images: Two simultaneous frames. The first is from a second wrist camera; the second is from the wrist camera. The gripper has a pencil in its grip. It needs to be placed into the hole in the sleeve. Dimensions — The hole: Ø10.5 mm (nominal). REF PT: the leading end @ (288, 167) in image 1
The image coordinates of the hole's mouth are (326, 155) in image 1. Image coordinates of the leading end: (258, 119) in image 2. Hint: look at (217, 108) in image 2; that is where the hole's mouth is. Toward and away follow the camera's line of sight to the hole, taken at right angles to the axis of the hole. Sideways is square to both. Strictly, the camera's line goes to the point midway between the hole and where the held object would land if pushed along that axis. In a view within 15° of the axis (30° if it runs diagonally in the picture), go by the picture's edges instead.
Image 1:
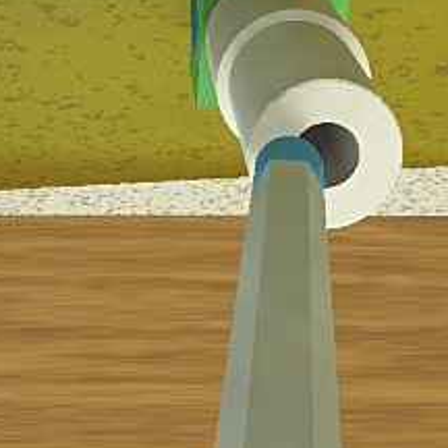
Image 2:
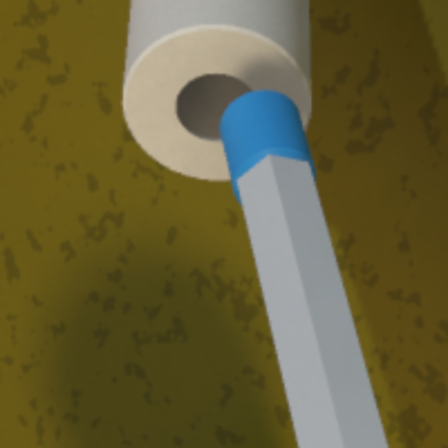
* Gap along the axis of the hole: 7.0 mm

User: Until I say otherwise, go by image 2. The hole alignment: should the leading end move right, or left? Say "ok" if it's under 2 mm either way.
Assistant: Left

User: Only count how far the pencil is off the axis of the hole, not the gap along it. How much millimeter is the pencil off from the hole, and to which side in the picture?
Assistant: 5.2 mm to the right
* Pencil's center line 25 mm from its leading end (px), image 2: (294, 258)
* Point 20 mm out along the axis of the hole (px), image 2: (213, 216)

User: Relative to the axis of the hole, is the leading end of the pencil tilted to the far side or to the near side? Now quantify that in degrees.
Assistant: 1° to the far side

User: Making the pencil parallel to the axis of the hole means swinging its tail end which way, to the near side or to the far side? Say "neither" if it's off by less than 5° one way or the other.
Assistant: neither

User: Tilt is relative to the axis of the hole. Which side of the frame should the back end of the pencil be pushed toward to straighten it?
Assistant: Left

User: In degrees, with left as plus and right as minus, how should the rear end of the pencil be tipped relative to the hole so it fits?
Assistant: +10°

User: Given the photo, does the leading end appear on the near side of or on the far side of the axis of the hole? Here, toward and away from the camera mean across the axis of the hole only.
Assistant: Near side

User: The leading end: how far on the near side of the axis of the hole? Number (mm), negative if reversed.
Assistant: 4.0
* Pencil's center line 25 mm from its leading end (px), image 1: (287, 218)
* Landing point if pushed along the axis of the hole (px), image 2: (259, 83)
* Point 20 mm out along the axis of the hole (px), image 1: (348, 205)
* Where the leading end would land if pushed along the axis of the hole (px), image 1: (283, 151)

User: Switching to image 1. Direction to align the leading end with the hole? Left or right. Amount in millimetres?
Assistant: 5.8 mm right
